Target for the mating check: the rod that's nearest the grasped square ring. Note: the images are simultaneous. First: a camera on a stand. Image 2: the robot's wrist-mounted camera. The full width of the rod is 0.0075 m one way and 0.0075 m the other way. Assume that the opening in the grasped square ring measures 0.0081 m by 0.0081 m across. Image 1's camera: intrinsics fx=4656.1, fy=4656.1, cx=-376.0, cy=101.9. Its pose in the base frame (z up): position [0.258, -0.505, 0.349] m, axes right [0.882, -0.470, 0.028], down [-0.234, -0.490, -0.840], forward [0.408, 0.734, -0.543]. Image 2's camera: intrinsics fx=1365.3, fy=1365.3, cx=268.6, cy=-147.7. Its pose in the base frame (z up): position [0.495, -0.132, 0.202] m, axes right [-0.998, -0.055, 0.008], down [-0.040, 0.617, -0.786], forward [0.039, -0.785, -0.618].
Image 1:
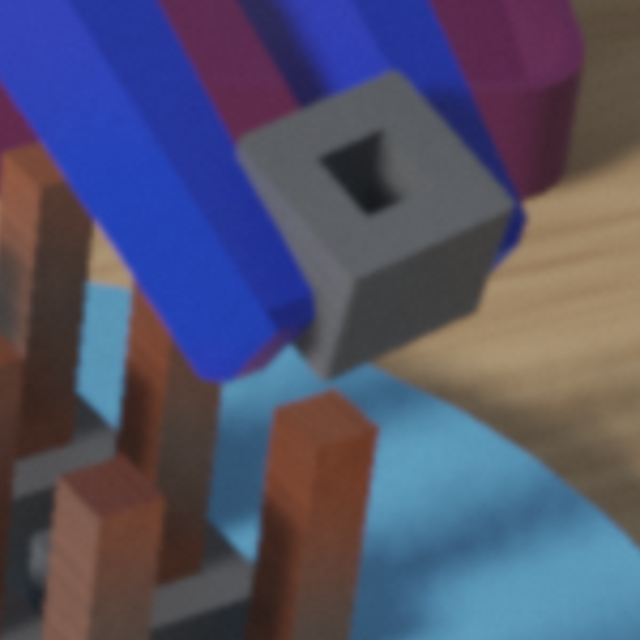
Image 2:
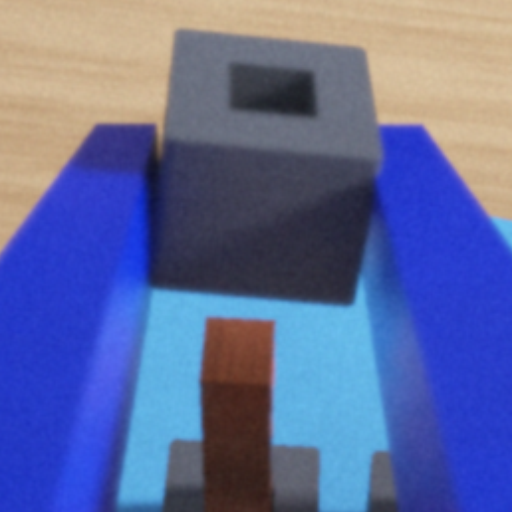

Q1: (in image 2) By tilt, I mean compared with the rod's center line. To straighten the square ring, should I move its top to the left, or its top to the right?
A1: Top to the left

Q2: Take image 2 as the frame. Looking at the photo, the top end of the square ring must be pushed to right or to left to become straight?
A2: left

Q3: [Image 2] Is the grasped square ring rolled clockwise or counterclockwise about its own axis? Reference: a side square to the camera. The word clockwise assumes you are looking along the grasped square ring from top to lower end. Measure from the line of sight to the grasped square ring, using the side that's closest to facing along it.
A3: Counterclockwise

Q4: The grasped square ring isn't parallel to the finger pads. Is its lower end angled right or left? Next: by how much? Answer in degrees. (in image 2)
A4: 7° left

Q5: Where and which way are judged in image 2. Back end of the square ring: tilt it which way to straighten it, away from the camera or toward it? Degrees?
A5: Toward the camera, 16°

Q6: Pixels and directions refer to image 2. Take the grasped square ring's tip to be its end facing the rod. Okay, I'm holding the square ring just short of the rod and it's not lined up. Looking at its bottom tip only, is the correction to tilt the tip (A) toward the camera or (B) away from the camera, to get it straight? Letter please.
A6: B

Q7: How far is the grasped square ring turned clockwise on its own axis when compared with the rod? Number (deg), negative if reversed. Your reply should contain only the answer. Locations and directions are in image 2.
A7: -3

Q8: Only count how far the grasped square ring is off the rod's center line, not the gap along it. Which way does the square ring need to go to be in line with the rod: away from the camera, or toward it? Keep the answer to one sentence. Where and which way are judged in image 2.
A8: It needs to go toward the camera.

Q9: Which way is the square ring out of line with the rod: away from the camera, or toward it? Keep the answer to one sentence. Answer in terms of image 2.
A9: It is out of line away from the camera.

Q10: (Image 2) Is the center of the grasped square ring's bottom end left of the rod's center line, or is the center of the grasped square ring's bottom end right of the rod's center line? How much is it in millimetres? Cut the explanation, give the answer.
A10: 1.4 mm right

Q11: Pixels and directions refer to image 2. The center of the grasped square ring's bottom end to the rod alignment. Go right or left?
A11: Left
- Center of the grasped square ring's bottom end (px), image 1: [344, 279]
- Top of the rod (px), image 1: [326, 417]
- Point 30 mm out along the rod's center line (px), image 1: [361, 167]
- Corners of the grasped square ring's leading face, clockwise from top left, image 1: [207, 246], [365, 175], [482, 312], [322, 386]
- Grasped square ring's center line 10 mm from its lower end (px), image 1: [363, 215]
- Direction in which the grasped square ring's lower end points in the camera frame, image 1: [-0.06, 0.64, 0.76]
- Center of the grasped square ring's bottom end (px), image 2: [250, 233]
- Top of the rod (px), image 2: [237, 349]
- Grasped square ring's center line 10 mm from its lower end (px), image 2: [263, 147]
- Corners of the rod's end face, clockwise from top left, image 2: [205, 316], [275, 319], [271, 384], [198, 380]
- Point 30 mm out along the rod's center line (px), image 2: [235, 165]
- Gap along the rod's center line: 18.1 mm
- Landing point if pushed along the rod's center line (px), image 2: [250, 338]
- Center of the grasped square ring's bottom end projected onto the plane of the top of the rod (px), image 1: [324, 428]
